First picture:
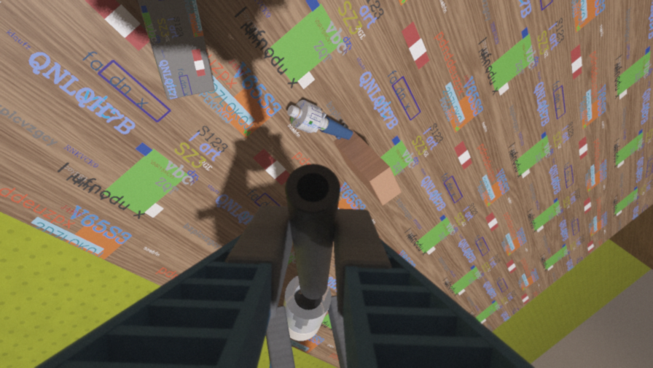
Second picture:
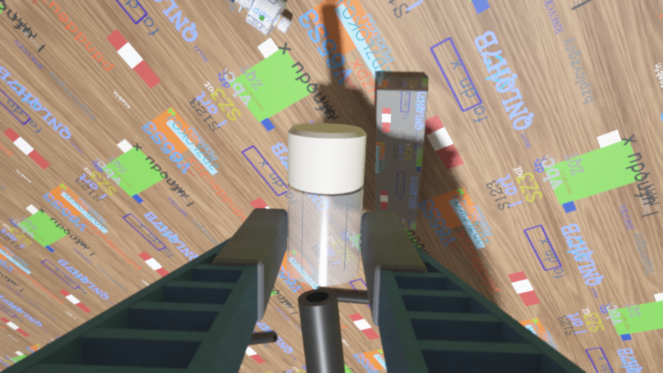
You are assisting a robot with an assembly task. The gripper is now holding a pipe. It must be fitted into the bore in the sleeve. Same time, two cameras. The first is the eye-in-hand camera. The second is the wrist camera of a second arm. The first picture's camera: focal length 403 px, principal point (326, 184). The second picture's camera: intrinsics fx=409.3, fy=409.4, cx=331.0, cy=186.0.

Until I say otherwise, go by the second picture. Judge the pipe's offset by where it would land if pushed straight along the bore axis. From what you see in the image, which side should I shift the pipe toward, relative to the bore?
The right
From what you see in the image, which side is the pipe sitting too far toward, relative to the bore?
The left
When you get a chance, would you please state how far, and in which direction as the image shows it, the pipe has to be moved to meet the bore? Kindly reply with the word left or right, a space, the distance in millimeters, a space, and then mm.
right 1.4 mm
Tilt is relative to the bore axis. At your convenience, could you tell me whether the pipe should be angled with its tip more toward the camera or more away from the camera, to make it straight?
Toward
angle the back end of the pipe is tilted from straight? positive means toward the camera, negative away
+6°
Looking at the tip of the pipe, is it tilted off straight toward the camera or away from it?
Away
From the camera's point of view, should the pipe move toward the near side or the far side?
Toward the near side.
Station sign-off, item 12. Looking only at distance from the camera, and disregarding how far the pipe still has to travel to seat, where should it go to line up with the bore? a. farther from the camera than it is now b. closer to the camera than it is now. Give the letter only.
b
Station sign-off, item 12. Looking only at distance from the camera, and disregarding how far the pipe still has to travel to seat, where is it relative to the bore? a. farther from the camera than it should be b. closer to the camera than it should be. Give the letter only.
a
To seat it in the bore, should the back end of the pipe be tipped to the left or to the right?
left
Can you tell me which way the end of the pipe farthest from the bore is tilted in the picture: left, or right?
Right
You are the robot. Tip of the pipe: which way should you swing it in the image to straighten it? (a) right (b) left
a
